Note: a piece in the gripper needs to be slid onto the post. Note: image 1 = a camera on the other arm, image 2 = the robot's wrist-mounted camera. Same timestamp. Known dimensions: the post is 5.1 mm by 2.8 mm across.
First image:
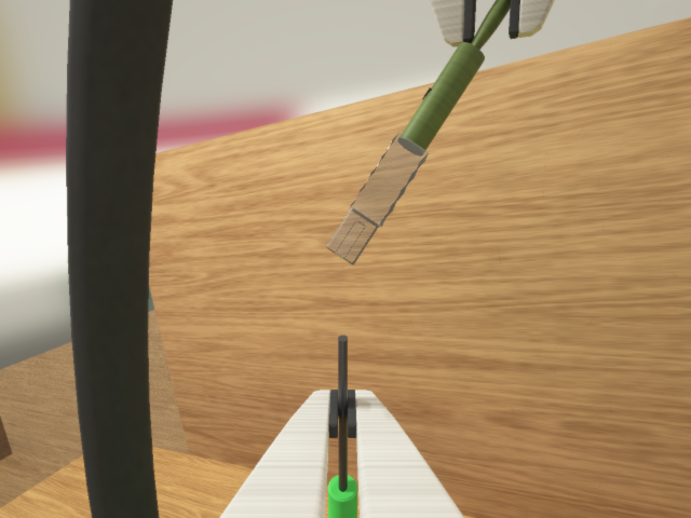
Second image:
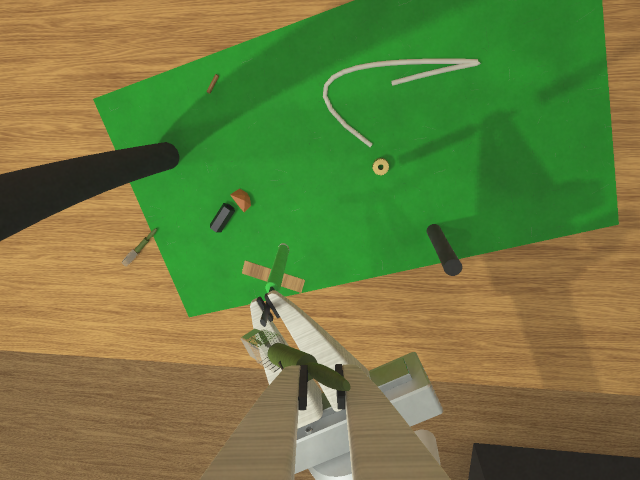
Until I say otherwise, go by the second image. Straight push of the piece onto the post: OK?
Not yet. Swing the piece's tail end 18° left and 29° away from the camera, pivoting on its leading end. Shift the piece 2.3 mm right and 1.1 mm away from the camera. Then push it straight on.
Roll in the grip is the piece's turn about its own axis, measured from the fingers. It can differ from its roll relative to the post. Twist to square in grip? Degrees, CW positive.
+29°
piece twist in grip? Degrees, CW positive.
-29°
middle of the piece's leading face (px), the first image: [339, 255]
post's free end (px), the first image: [342, 338]
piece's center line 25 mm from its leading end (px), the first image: [388, 180]
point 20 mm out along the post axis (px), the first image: [342, 270]
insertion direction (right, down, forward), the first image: [0.00, 0.98, 0.18]
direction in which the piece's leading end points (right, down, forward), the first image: [-0.54, 0.84, 0.04]
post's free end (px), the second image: [263, 323]
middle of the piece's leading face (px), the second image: [252, 342]
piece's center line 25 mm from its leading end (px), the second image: [268, 349]
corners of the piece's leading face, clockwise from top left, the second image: [239, 337], [255, 327], [265, 346], [250, 357]
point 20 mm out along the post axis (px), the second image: [257, 341]
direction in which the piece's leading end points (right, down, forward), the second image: [-0.44, 0.11, 0.89]
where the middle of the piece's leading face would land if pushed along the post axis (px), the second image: [259, 320]
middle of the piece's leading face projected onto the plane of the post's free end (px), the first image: [339, 335]
